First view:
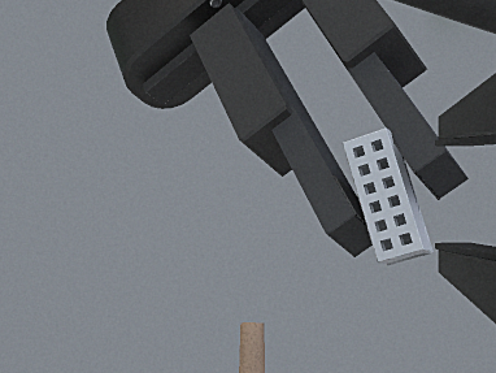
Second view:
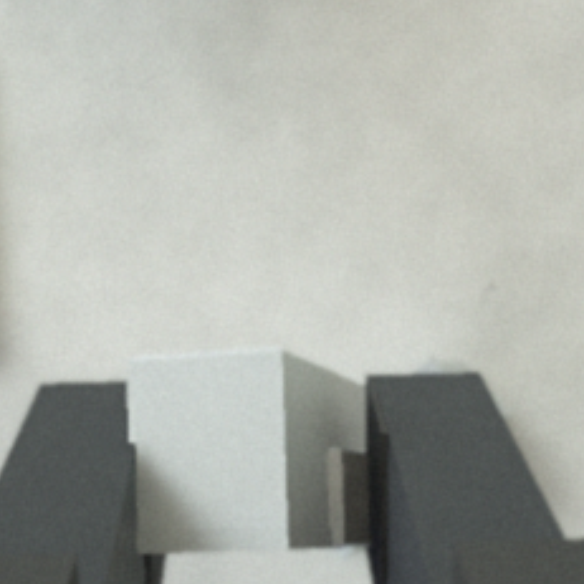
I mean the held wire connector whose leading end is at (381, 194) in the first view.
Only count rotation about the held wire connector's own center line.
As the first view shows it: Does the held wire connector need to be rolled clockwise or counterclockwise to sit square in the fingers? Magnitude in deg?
Counterclockwise, 18.0°

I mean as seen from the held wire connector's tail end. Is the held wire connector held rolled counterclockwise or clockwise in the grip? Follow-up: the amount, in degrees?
Counterclockwise, 18.0°

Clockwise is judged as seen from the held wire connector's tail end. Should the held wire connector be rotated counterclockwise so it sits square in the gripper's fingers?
No

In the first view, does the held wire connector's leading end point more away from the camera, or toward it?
Toward
